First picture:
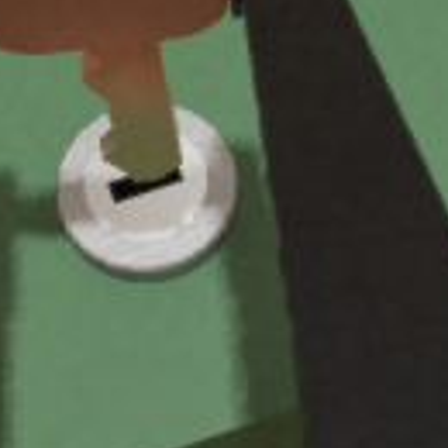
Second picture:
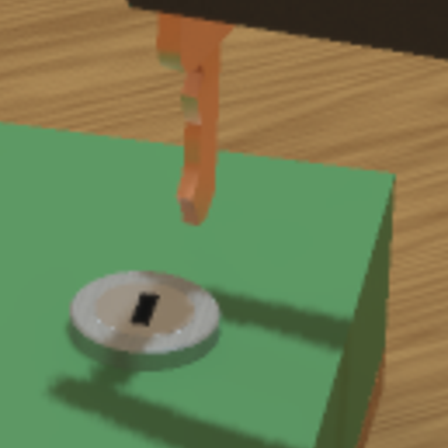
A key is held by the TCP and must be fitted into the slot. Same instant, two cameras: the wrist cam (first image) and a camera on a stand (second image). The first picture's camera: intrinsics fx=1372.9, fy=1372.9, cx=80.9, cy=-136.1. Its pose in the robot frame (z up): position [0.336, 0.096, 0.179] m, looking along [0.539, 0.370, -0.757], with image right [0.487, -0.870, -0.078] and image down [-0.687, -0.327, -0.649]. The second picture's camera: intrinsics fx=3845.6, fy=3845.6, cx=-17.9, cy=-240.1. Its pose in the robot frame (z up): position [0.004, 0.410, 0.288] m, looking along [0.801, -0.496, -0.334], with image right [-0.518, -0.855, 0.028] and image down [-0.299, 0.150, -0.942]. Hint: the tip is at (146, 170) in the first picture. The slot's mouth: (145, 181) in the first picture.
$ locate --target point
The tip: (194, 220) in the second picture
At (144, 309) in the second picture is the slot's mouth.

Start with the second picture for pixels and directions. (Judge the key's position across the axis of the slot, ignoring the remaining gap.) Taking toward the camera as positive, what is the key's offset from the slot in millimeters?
1.3 mm
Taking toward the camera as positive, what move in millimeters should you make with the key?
-1.3 mm
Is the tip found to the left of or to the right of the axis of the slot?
right
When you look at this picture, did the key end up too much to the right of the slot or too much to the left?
right
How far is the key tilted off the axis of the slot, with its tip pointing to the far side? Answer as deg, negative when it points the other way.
0
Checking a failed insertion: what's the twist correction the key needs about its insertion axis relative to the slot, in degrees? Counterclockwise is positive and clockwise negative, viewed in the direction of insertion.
13°
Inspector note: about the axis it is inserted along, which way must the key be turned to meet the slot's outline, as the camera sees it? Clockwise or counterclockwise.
counterclockwise
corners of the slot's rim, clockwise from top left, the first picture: (107, 183), (176, 159), (184, 180), (114, 204)
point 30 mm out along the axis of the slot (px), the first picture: (108, 42)
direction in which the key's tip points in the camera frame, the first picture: [0.16, 0.63, 0.76]
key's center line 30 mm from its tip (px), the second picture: (201, 27)
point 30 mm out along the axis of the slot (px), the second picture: (150, 121)
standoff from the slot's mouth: 15.4 mm
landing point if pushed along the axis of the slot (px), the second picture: (191, 316)
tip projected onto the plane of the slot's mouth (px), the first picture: (162, 233)
